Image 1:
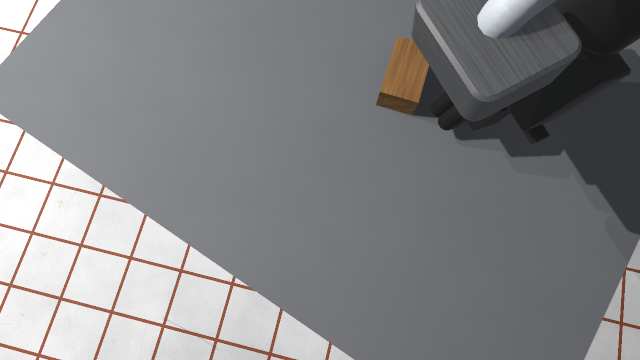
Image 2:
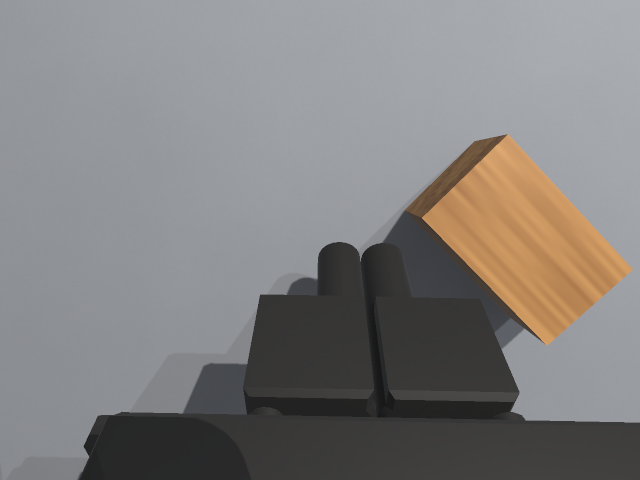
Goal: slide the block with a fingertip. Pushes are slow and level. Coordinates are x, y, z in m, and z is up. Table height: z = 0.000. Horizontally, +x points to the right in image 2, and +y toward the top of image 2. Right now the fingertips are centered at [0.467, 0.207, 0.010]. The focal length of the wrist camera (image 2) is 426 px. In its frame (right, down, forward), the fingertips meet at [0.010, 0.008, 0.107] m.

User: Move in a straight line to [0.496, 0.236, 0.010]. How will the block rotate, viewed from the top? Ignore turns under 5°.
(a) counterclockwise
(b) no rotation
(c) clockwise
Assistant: c

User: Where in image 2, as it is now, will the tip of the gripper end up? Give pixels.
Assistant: [482, 154]
